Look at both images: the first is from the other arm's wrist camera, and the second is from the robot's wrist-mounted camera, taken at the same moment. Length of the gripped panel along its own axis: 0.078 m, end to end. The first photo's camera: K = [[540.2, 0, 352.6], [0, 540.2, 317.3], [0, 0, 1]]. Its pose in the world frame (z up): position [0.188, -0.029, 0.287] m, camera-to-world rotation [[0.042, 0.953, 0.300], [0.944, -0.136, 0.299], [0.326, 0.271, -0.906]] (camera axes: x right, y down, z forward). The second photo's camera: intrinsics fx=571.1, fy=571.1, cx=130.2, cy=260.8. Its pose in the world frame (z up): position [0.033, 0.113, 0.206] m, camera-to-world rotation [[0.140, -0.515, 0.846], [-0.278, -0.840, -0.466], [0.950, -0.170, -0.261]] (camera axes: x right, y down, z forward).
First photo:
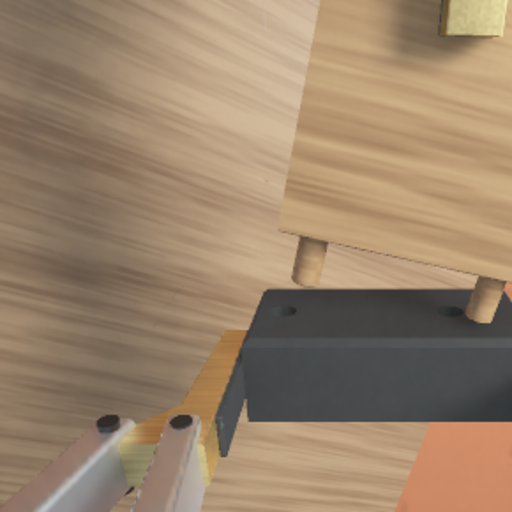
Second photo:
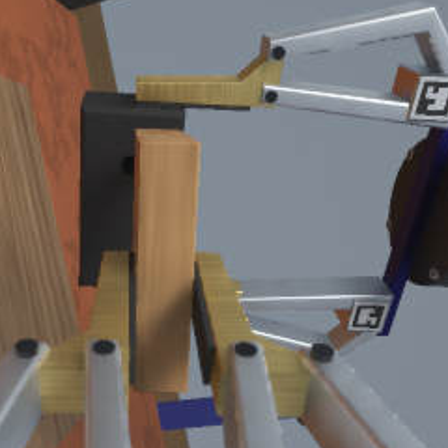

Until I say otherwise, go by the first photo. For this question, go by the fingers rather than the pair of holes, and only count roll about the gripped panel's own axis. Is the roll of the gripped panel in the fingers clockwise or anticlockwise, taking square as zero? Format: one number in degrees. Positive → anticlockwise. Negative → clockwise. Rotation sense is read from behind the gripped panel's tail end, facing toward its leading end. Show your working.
Across its leading end, its midline runs from (291, 279) to (489, 321)
Square in the fingers, that would run from (291, 279) to (489, 321)
So it's rolled about 0°
Answer: 0
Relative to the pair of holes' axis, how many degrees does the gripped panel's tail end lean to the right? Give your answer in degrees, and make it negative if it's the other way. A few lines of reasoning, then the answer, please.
Leading end at (392, 301)
50 mm back along its center line: (451, 103)
If it were straight, that would be at (399, 96)
The difference has a component of 52.5 px to the right
At about 4.45 px/mm, that's 52.5 / 4.45 = 11.8 mm
Its tail end leans asin(11.8 / 50) = 14° that way, so its leading end points to the left
Answer: 14
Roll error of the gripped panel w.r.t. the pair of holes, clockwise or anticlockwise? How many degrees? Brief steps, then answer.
Across its leading end, its midline runs from (291, 279) to (489, 321)
Matched to the pair of holes, that would run from (291, 278) to (490, 323)
So it's rolled about 2° anticlockwise
Answer: 2 degrees anticlockwise
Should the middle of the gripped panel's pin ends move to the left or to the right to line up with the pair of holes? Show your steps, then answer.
Leading end at (392, 301), pair of holes at (366, 311)
Gap along the axis ≈ 6.9 mm
Pushed straight in, it lands at (392, 324)
Its miss has a component of 25.8 px to the right
Scale that way ≈ 3.62 px/mm
Offset = 25.8 / 3.62 = 7.1 mm
Answer: left
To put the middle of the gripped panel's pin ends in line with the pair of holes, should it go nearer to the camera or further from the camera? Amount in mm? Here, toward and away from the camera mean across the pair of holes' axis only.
8.7 mm further
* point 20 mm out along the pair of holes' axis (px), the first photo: (367, 243)
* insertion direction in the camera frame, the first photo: [0.00, 0.91, 0.41]
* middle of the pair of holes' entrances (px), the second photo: (127, 222)
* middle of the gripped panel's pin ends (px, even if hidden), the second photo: (152, 215)
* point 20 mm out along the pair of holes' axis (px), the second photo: (126, 245)
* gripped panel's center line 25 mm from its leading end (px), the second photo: (155, 229)
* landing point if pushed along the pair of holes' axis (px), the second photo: (151, 208)
